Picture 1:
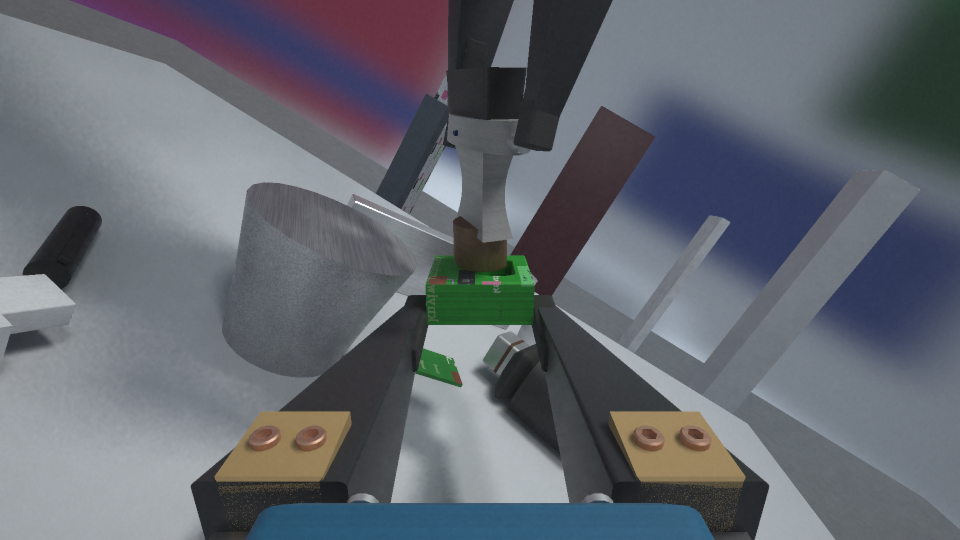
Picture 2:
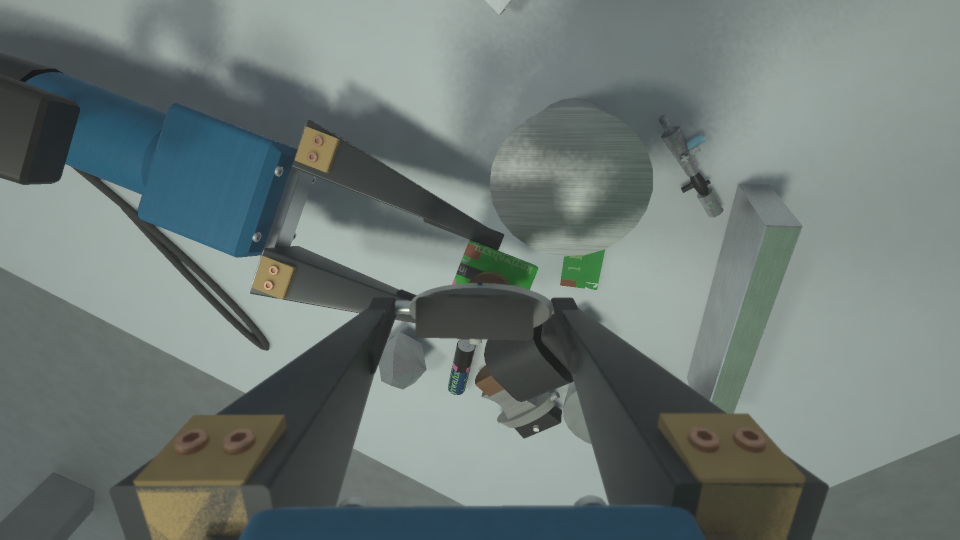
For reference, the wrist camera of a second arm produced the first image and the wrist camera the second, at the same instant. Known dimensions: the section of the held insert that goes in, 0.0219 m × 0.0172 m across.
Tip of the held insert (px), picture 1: x=482, y=261
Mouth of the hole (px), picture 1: x=496, y=266
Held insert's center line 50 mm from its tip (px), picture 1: x=482, y=126
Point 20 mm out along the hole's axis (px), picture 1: x=497, y=215
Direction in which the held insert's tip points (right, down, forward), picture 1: [0.00, 0.93, 0.38]
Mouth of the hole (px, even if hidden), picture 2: x=485, y=303
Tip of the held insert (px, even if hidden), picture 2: x=490, y=293
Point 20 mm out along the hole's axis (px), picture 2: x=485, y=311
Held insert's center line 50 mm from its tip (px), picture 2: x=479, y=310
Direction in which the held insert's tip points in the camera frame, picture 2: [0.10, -0.07, 0.99]
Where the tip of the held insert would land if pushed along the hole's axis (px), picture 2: x=490, y=292
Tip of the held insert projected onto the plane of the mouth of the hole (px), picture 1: x=482, y=266
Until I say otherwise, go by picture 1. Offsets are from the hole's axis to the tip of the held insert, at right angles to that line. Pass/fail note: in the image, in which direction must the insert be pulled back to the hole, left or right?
Right
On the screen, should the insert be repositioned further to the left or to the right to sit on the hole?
It should be repositioned further to the right.
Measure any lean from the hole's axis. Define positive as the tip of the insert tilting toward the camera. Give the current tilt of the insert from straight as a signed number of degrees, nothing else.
-5
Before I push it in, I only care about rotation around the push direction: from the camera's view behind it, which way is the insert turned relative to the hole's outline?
Counterclockwise
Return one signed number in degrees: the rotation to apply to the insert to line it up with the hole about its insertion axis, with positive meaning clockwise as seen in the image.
21
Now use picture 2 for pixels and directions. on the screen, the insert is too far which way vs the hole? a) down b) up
b
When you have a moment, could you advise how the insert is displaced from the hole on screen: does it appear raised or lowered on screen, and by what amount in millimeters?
Raised, 5.1 mm
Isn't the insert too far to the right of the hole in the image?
Yes
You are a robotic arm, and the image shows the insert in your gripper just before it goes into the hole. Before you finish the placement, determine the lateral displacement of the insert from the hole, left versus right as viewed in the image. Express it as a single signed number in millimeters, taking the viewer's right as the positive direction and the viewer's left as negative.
+2.1 mm
